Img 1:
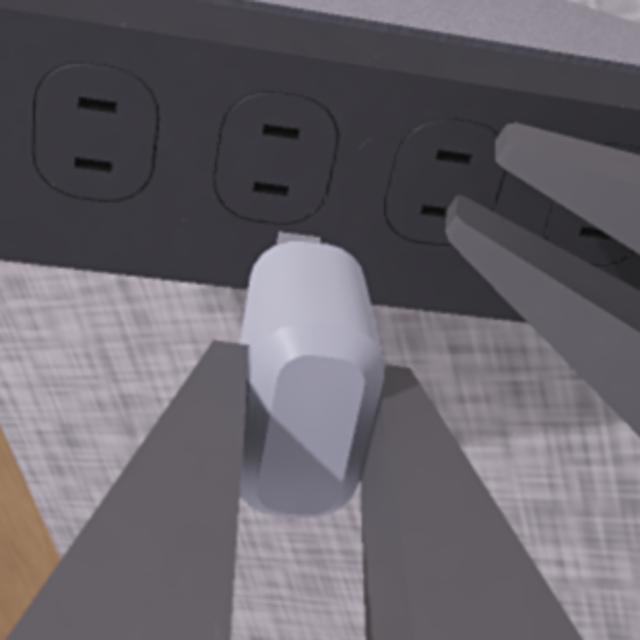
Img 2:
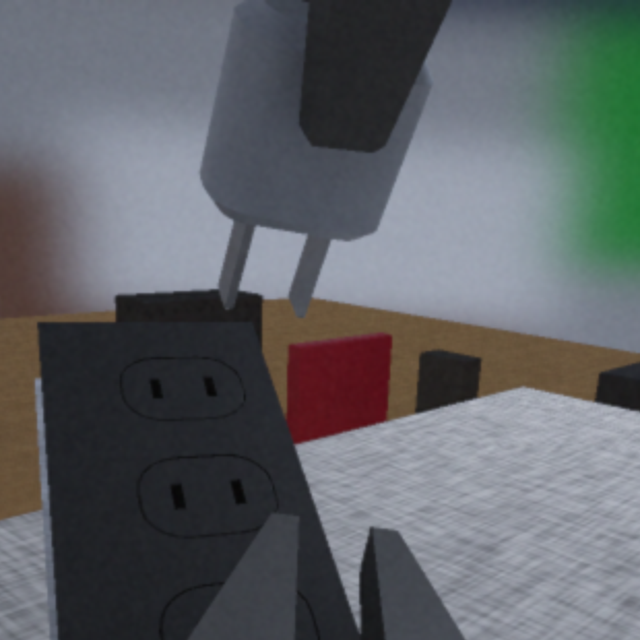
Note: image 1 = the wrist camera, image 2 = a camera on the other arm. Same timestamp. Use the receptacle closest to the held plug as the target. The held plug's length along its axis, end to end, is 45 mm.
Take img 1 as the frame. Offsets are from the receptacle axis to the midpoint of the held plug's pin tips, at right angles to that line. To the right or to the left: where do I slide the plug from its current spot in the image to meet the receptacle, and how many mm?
To the left, 2 mm
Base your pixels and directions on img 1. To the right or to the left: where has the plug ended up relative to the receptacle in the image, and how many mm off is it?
To the right, 2 mm
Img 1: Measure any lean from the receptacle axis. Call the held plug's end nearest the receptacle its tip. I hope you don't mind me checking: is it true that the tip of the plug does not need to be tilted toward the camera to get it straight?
No
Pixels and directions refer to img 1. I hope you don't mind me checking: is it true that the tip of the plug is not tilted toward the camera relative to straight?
Yes
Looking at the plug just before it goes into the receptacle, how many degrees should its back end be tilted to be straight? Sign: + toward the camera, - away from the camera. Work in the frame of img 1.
-8°
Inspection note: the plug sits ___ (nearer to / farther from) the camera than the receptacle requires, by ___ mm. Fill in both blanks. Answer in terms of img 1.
Nearer to, 5 mm
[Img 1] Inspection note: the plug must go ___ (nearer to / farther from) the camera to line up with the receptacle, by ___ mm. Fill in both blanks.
Farther from, 5 mm
